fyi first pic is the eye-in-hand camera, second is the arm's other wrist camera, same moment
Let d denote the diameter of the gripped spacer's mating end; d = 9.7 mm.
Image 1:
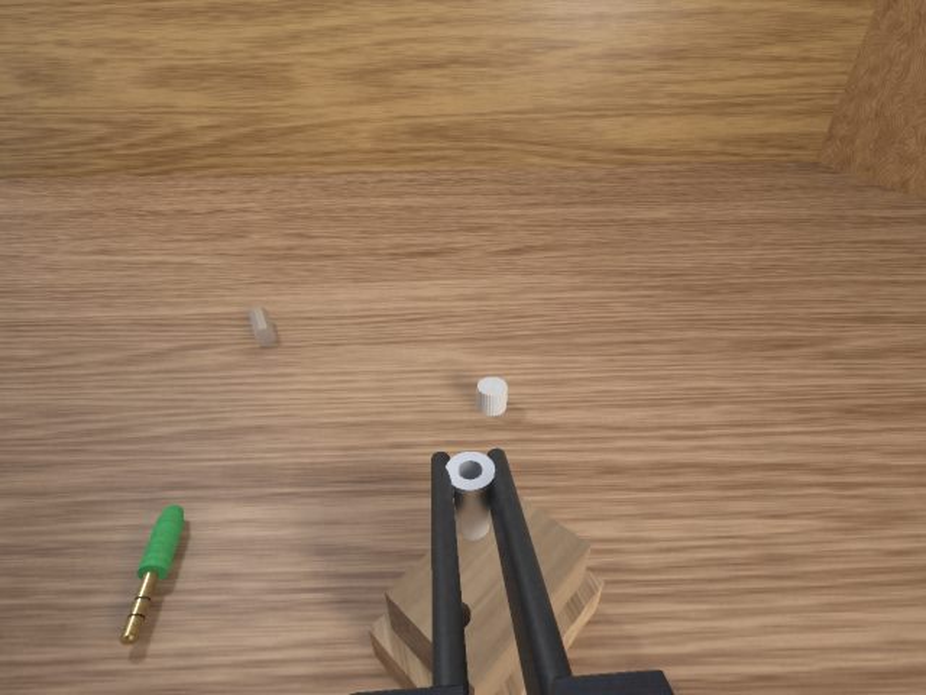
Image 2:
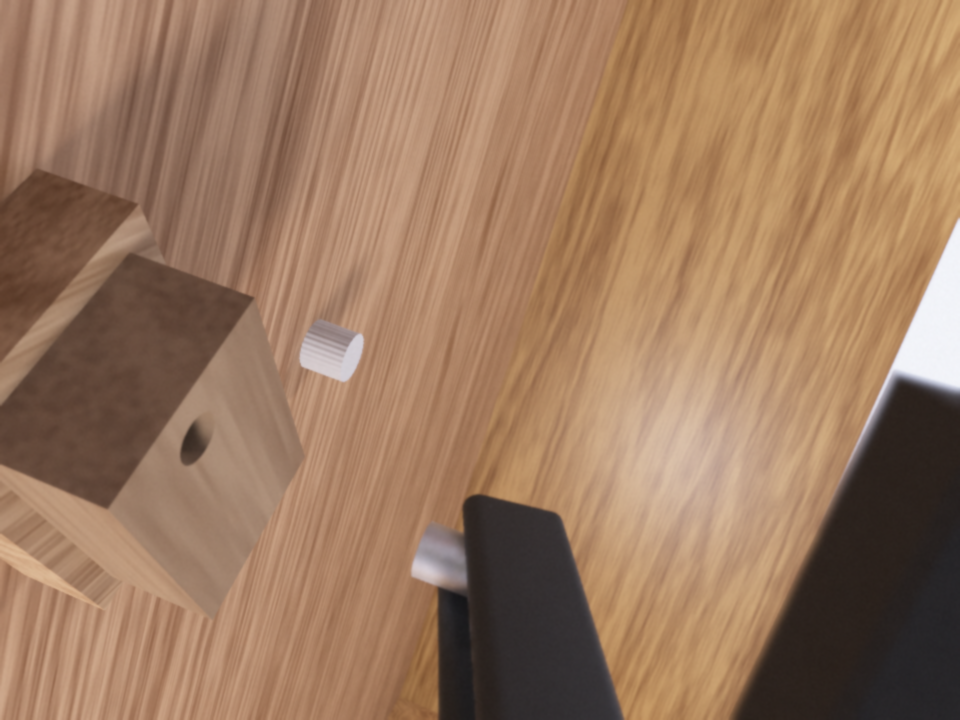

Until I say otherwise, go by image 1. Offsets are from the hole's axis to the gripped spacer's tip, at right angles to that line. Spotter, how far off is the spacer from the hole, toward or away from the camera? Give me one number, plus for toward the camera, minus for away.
-4 mm
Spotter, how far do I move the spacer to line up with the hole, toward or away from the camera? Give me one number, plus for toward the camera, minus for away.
+4 mm
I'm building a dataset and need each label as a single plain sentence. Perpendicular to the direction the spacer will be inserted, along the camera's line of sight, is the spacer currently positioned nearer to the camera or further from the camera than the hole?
It is positioned further from the camera.
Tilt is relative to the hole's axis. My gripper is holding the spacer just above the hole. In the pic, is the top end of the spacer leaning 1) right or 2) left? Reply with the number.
2
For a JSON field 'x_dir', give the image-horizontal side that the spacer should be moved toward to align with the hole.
left
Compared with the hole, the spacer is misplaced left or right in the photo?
Right
